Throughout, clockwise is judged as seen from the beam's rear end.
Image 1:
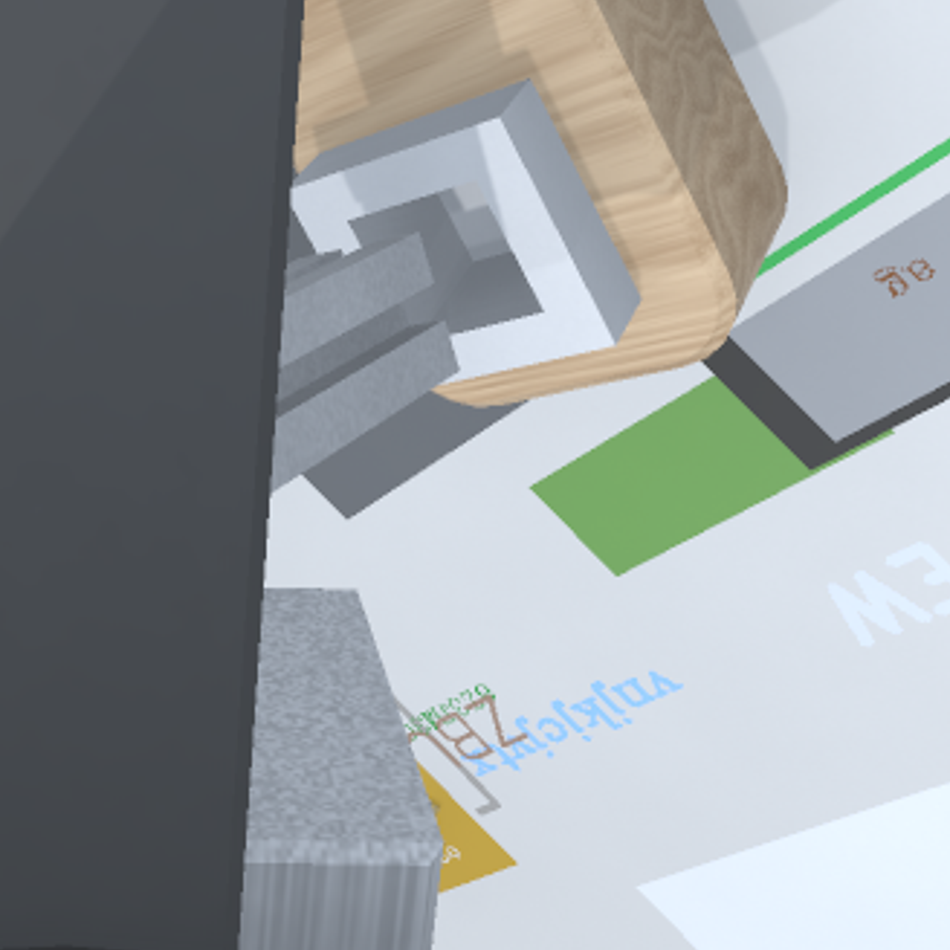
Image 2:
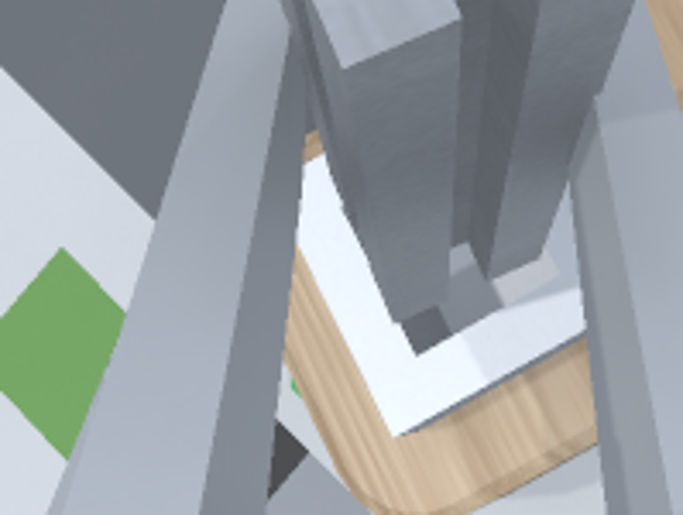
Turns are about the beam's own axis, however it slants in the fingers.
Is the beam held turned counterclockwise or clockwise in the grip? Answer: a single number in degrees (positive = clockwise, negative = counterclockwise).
-24

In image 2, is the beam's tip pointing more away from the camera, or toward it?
away

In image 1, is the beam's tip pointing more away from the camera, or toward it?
away

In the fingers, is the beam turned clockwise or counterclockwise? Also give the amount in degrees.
counterclockwise, 24°
